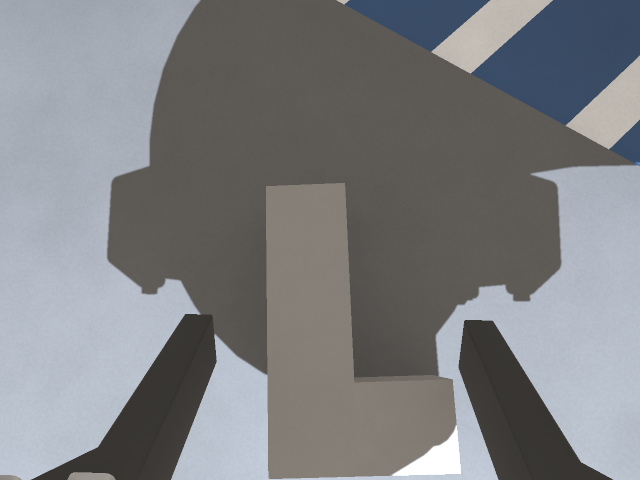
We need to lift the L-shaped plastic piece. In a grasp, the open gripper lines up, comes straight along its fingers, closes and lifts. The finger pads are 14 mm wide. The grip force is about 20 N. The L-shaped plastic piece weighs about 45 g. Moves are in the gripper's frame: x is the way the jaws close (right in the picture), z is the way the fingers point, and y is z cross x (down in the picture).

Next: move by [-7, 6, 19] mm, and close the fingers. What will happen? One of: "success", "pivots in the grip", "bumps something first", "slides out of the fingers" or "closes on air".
bumps something first

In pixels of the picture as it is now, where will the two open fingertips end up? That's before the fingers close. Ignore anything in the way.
[208, 319] and [420, 324]

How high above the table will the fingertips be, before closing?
6 mm
